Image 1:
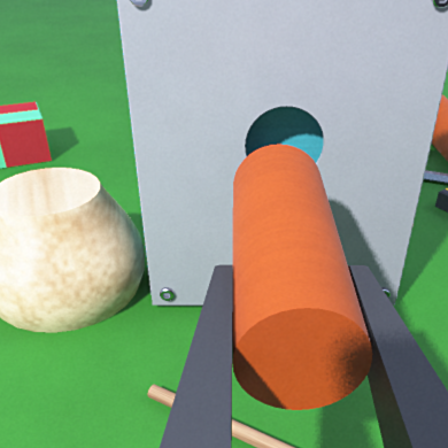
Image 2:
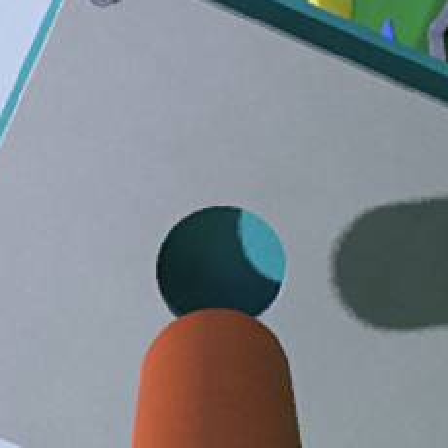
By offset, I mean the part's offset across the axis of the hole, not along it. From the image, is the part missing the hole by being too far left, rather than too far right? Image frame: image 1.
Yes
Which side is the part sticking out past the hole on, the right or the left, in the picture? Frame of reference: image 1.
left
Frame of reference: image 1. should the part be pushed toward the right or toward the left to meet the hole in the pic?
toward the right
